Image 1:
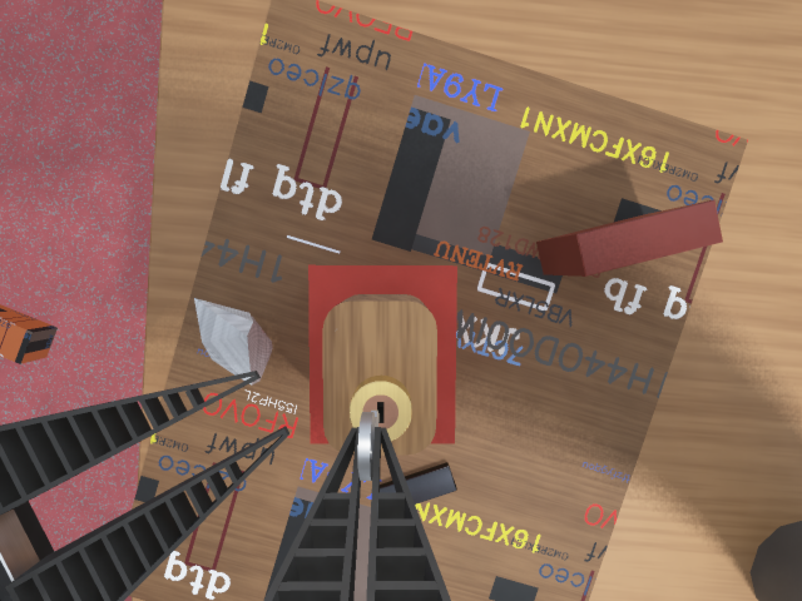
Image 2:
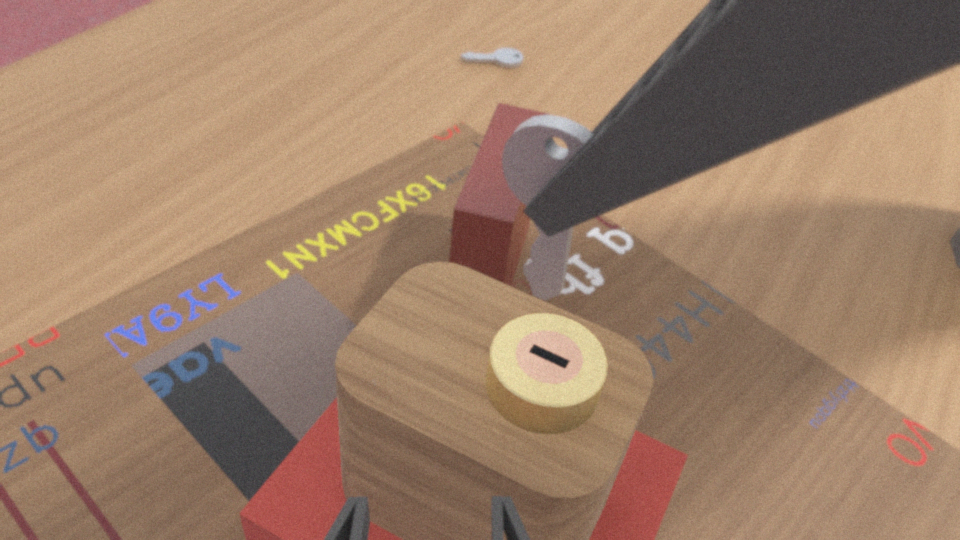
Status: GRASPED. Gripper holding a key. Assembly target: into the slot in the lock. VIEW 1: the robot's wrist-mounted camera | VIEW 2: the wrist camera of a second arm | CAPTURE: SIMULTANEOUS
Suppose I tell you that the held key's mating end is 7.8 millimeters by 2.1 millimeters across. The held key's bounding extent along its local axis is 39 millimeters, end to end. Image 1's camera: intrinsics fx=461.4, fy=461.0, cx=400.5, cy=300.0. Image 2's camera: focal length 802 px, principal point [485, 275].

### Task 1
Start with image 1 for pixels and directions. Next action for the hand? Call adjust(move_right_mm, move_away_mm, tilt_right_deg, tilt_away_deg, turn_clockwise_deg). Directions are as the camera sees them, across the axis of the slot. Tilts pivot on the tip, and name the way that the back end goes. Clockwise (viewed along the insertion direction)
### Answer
adjust(1.6, 3.9, 3, 3, 0)

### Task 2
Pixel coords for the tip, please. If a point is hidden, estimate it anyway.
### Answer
[375, 416]

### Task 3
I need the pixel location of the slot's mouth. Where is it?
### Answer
[380, 412]

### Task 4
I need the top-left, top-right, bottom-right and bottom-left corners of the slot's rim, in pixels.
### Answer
[377, 401], [383, 401], [383, 423], [377, 423]

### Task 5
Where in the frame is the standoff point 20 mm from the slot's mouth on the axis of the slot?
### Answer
[378, 430]

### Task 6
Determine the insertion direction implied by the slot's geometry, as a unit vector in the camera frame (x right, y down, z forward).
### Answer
[-0.02, -0.07, 1.00]

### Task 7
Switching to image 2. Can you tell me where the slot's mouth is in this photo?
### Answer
[549, 356]

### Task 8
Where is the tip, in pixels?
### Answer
[541, 294]

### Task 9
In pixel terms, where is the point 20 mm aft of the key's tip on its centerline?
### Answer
[551, 214]

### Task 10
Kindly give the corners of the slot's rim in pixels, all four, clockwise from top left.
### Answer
[533, 344], [570, 360], [565, 369], [528, 352]

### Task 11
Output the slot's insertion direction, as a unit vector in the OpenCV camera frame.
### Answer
[-0.10, 0.70, 0.71]

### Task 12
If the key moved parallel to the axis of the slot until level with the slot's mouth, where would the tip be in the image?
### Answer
[529, 351]

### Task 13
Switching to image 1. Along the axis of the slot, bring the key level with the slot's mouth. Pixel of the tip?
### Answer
[377, 402]
